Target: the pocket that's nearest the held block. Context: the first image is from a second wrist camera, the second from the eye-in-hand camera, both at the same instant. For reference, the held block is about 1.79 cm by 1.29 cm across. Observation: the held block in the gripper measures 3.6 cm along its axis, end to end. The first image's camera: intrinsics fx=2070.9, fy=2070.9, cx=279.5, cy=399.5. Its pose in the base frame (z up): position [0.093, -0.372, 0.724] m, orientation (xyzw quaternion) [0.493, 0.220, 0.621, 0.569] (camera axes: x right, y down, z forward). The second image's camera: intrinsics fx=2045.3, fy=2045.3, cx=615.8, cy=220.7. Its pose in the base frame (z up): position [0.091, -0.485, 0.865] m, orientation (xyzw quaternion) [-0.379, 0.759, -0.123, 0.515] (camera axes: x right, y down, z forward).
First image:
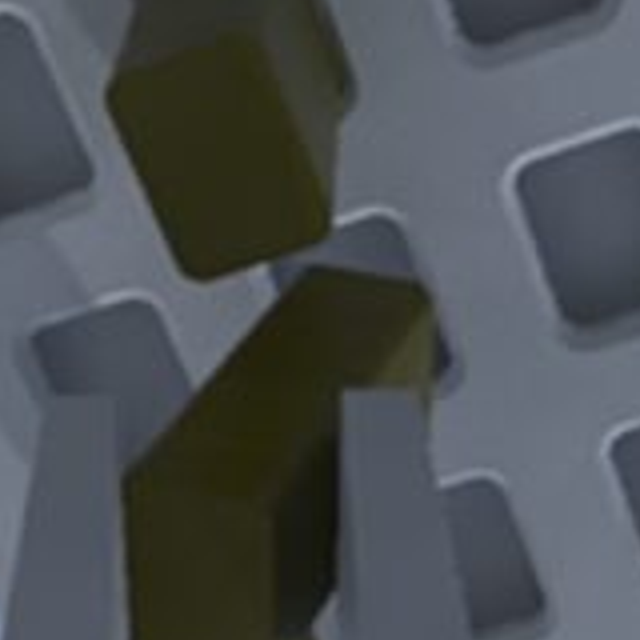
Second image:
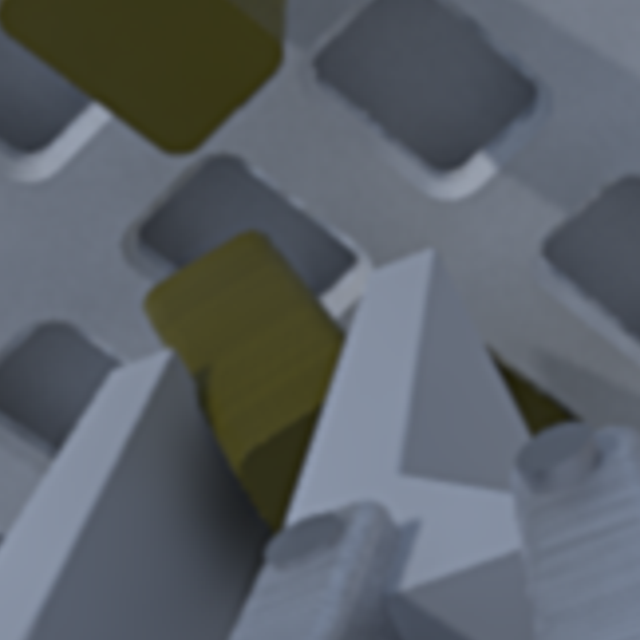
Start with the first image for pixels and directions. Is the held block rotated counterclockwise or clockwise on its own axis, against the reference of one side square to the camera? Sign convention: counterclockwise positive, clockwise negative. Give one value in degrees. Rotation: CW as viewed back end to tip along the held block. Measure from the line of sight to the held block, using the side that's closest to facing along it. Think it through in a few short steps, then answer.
Across its tip, its midline runs from (296, 347) to (432, 373)
Square to the camera, that would run from (305, 317) to (421, 403)
So it's rolled about 31° counterclockwise
Final answer: 31
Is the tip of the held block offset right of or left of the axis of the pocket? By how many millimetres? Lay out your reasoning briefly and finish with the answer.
Tip at (363, 360), pocket at (359, 321)
Gap along the axis ≈ 10.9 mm
Pushed straight in, it lands at (364, 308)
Its miss has a component of 4.9 px right
Scale that way ≈ 10.67 px/mm
Offset = 4.9 / 10.67 = 0.5 mm
Final answer: 0.5 mm right
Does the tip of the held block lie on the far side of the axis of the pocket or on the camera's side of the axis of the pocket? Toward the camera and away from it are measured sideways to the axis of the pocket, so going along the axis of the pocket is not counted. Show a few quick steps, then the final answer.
The first image: tip at (363, 360), pocket at (359, 321)
The second image: tip at (246, 337), pocket at (248, 259)
Let g be the gap along the axis, d the offset away from the first image's camera, and s the offset to the right in the first image
s ≈ 0.5 mm
In the first image it looks 3.5 mm out along the axis: 0.43 g + 0.9 d = 3.5
In the second image it looks 7.0 mm out along the axis: 0.53 g - 0.72 d + 0.45 s = 7.0
Solving: g = 11.0 mm, d = -1.3 mm
Final answer: camera's side
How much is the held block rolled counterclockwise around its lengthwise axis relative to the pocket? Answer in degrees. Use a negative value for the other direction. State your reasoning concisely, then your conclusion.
Across its tip, its midline runs from (296, 347) to (432, 373)
Matched to the pocket, that would run from (301, 370) to (428, 349)
So it's rolled about 21° clockwise
Final answer: -21
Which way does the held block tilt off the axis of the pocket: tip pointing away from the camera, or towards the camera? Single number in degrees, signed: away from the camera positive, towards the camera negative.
-4
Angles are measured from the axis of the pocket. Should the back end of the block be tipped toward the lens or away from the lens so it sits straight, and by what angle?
Toward the lens, 4°
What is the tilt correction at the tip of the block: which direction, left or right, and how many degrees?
Left, 20°
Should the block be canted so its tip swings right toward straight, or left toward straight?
Left
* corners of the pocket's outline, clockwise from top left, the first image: (255, 258), (393, 211), (460, 382), (326, 425)
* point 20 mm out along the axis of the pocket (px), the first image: (357, 421)
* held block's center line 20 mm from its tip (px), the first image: (277, 476)
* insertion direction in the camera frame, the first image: [0.04, -0.46, 0.89]
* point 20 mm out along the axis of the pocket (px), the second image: (238, 382)
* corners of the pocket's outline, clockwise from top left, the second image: (123, 248), (219, 154), (370, 270), (275, 357)
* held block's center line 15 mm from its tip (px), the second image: (288, 398)
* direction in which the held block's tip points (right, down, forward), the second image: [-0.39, -0.30, 0.87]
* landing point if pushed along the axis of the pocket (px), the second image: (250, 272)
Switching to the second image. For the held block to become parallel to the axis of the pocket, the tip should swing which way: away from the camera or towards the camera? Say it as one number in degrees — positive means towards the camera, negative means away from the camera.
14
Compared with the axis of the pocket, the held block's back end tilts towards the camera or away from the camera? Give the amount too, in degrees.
14° towards
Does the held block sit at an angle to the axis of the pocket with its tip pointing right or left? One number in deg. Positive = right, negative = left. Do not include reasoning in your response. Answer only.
-15
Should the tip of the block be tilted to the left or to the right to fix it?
The tip should be tilted to the right.
